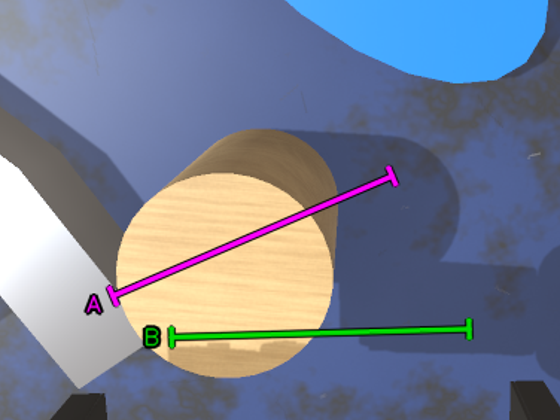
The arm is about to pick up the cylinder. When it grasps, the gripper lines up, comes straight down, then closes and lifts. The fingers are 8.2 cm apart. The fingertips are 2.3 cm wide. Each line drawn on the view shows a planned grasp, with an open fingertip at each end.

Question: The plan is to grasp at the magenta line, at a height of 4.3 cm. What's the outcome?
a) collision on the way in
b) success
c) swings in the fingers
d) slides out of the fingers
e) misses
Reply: b
